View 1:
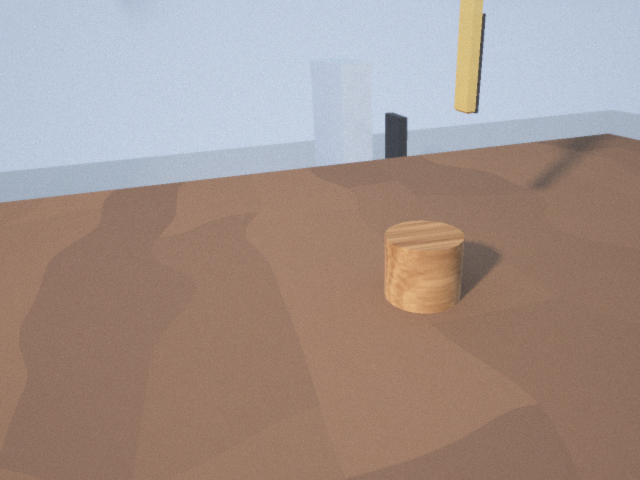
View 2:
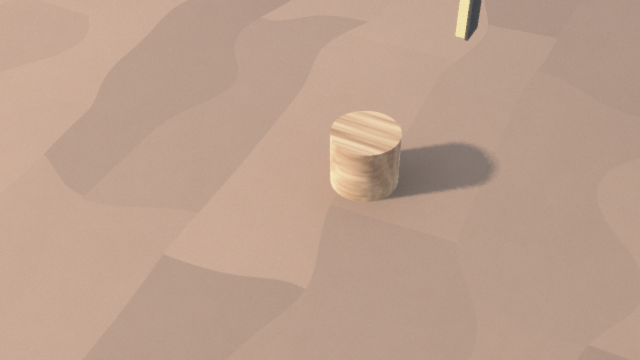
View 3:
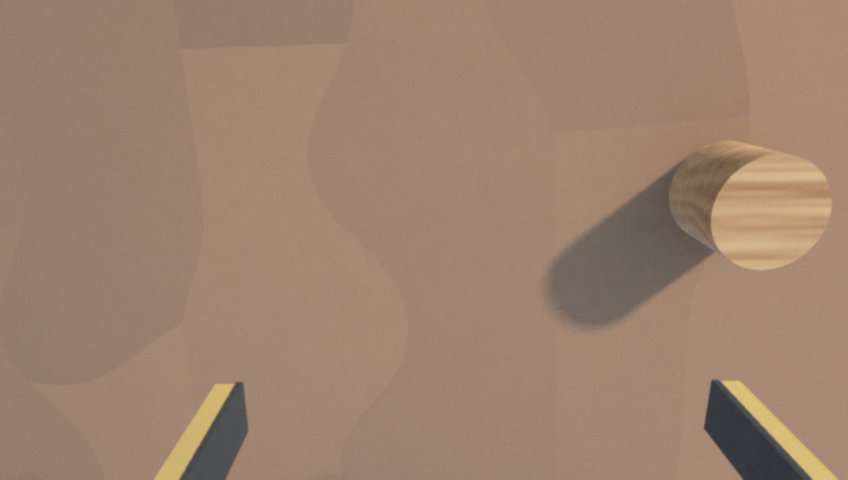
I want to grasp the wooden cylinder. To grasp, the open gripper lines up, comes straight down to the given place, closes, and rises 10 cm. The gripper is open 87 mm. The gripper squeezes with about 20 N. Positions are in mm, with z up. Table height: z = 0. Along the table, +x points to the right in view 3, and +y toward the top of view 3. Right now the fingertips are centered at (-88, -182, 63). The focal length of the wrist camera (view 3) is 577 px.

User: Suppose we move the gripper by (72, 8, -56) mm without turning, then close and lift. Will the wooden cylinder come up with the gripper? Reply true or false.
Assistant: false

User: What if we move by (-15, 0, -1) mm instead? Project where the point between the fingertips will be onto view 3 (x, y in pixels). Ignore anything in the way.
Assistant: (396, 403)

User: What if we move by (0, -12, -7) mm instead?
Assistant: (472, 436)

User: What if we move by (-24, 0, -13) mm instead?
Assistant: (355, 370)
